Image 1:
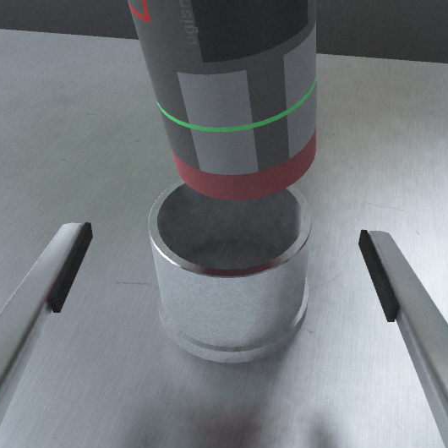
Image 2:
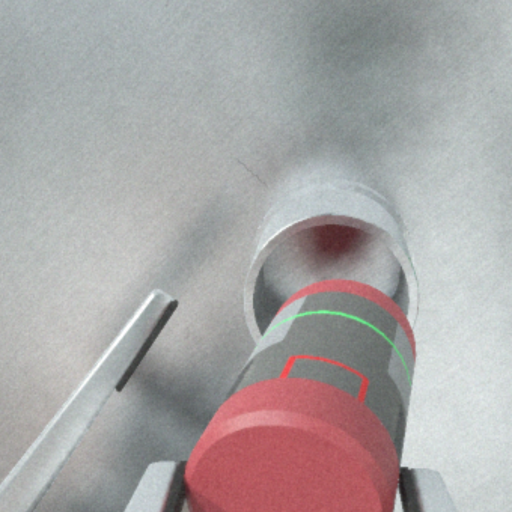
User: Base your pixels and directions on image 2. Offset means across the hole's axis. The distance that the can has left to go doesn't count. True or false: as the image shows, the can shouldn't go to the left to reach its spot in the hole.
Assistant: False

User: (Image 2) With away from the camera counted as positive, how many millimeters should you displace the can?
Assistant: -4.4 mm

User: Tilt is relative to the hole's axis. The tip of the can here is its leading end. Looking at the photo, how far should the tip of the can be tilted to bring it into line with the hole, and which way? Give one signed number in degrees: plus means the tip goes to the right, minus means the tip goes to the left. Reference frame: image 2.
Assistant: -9°

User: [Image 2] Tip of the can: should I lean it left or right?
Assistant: Left.
